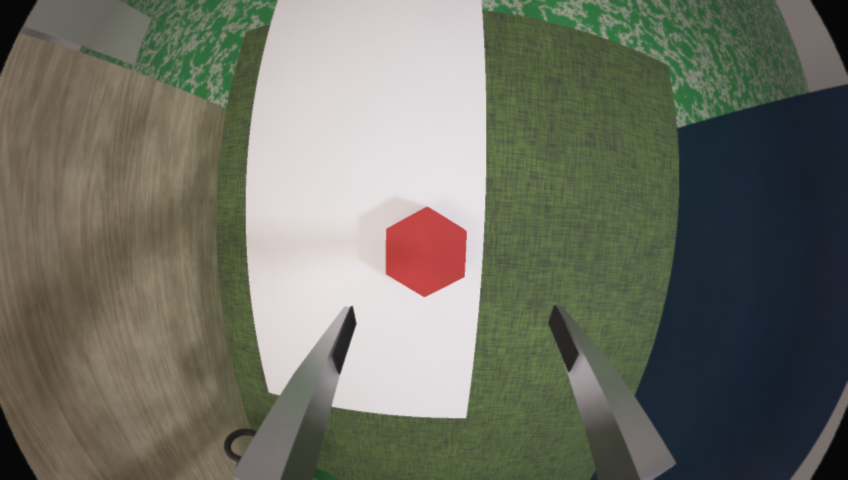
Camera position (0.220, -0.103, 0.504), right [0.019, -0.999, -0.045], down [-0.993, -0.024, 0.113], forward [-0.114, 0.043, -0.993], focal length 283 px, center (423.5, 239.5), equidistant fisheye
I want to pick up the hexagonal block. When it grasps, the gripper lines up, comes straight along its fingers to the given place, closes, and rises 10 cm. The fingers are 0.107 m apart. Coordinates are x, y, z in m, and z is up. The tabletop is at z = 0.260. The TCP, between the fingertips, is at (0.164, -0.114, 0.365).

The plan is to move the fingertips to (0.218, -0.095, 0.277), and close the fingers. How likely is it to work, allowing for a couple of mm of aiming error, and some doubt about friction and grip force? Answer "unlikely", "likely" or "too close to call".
unlikely

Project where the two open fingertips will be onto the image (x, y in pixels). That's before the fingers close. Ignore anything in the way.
(362, 211) and (492, 211)

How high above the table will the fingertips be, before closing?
0.017 m
